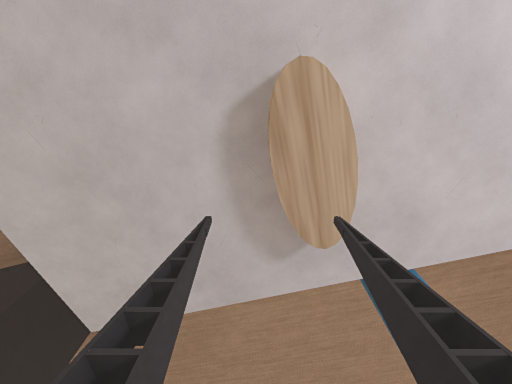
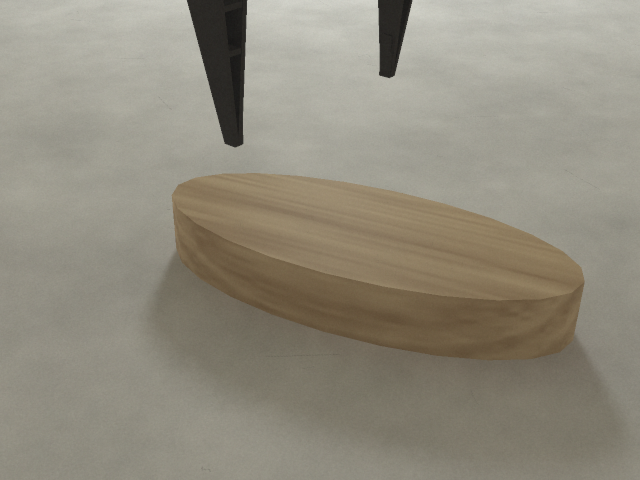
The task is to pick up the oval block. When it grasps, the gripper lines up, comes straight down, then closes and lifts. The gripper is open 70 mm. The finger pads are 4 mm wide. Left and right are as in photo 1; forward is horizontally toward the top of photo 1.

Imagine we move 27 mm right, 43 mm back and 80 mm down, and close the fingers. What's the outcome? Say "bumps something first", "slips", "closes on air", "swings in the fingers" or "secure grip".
bumps something first

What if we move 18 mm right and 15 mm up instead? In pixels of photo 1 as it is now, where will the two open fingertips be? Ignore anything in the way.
[241, 233] and [377, 234]

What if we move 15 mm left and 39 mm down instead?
[201, 191] and [296, 192]
